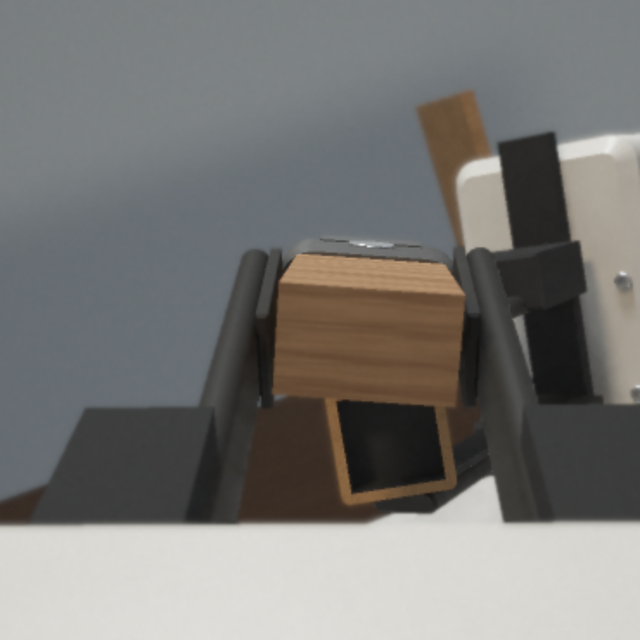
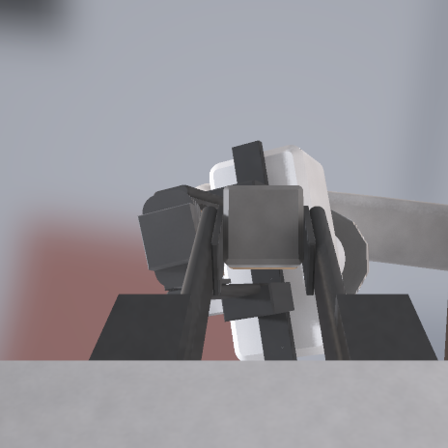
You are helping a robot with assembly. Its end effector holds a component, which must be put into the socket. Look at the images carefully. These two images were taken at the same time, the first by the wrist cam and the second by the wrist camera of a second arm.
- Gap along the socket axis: 2.6 mm
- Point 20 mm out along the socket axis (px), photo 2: [263, 239]
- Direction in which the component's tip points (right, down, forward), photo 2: [-0.07, -0.12, -0.99]
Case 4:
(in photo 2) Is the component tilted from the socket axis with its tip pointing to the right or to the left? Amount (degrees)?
4.1° left
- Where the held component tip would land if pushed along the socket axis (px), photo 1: [367, 284]
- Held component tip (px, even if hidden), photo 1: [367, 285]
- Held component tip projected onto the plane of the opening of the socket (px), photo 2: [167, 234]
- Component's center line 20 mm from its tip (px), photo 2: [181, 241]
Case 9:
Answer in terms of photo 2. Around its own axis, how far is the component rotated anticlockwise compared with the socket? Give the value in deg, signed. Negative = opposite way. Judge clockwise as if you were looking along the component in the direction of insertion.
-13.4
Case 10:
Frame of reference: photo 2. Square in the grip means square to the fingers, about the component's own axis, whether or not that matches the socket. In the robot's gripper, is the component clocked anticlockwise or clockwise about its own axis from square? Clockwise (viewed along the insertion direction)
Clockwise
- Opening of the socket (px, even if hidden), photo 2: [263, 233]
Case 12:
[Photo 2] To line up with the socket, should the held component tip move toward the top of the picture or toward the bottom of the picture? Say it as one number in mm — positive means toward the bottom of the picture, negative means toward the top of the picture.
-0.5
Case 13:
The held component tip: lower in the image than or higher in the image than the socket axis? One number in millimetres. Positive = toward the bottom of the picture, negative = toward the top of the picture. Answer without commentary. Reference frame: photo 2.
0.5
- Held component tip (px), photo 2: [169, 235]
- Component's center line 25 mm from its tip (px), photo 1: [367, 304]
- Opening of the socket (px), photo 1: [391, 440]
